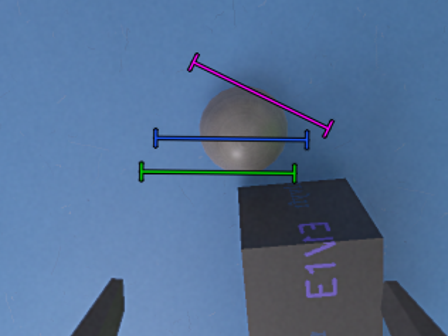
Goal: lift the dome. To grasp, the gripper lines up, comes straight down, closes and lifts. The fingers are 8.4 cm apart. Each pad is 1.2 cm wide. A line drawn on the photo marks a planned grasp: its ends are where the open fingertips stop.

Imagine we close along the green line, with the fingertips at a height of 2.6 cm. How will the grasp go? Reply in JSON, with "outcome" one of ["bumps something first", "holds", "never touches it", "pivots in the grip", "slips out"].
{"outcome": "never touches it"}
